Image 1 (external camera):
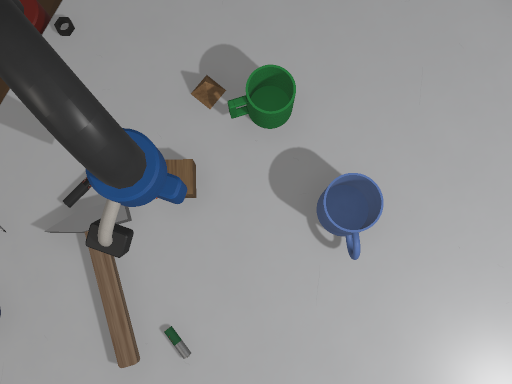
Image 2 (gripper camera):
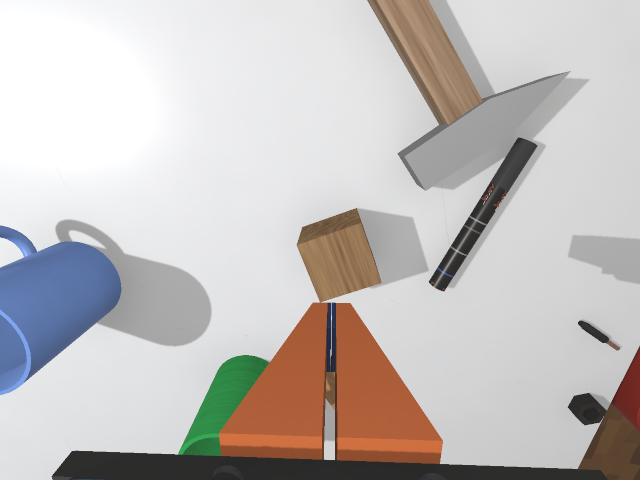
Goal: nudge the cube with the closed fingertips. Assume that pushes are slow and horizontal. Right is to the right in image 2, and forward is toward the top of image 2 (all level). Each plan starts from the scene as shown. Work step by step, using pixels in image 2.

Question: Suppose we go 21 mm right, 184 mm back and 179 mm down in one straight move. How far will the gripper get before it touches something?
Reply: Path of the gripper's tip: (331, 322) to (352, 393)
Height above the table: 198 mm to 20 mm
After 235 mm, a finger hits the pyramid at (344, 398).
Answer: About 235 mm

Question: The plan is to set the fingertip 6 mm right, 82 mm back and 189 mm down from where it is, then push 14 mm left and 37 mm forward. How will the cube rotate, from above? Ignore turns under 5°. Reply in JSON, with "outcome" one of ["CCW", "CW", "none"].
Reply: Center of mass: (339, 253)
Path: (338, 293) to (324, 256)
Looking along the push, its line passes 15 mm left of the center of mass.
Pushing on the left turns it clockwise.
Answer: {"outcome": "CW"}

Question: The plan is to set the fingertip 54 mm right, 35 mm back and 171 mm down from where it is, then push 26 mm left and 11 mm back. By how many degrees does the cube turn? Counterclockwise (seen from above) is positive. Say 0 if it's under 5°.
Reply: Center of mass: (339, 253)
Path: (397, 253) to (365, 265)
Looking along the push, its line passes 18 mm left of the center of mass.
Pushing on the left turns it clockwise.
Answer: -24

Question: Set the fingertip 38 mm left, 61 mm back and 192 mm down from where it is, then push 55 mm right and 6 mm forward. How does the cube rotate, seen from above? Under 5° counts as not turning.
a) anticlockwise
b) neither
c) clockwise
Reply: Center of mass: (339, 253)
Path: (290, 271) to (350, 265)
Looking along the push, its line passes 20 mm right of the center of mass.
Pushing on the right turns it counterclockwise.
Answer: a

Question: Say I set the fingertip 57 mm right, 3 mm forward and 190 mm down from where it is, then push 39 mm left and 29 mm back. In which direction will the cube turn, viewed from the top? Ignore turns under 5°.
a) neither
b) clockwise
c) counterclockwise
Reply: Center of mass: (339, 253)
Path: (400, 204) to (352, 236)
The line of the push goes through the center of mass.
That leaves almost no lever to turn it.
Answer: a

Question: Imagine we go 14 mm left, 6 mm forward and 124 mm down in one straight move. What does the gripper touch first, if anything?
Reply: Path of the gripper's tip: (331, 322) to (312, 218)
Height above the table: 198 mm to 75 mm
Nothing is in the way.
Answer: Nothing
